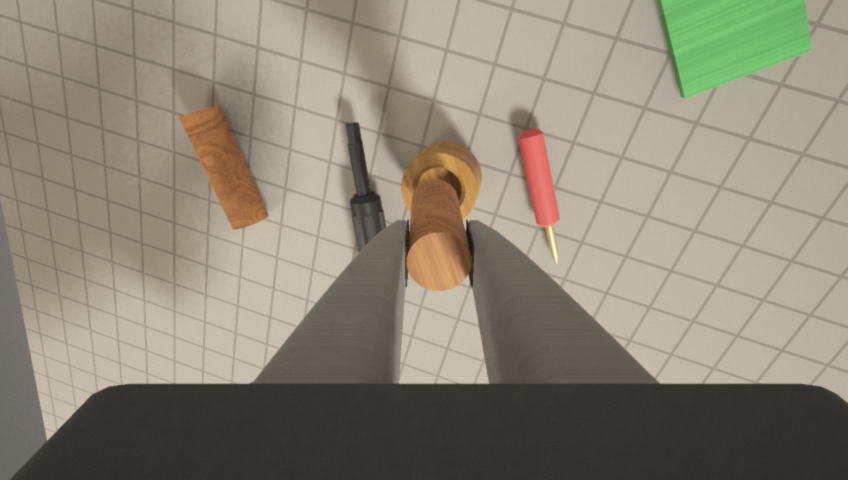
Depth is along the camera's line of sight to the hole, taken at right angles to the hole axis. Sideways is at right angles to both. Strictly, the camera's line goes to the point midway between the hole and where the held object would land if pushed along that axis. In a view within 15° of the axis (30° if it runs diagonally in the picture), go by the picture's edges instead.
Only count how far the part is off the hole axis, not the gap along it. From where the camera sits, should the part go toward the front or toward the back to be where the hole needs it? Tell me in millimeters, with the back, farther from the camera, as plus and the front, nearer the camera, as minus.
-2.1 mm
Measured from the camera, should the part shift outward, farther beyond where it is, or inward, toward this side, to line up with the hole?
Inward
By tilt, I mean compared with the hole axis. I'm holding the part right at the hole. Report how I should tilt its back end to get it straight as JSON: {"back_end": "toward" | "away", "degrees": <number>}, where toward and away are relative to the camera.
{"back_end": "away", "degrees": 6.5}
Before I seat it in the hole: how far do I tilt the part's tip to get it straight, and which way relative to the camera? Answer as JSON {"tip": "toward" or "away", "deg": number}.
{"tip": "toward", "deg": 6.5}
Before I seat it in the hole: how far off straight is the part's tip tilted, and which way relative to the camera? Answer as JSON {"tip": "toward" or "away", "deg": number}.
{"tip": "away", "deg": 6.5}
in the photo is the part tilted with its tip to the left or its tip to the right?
left
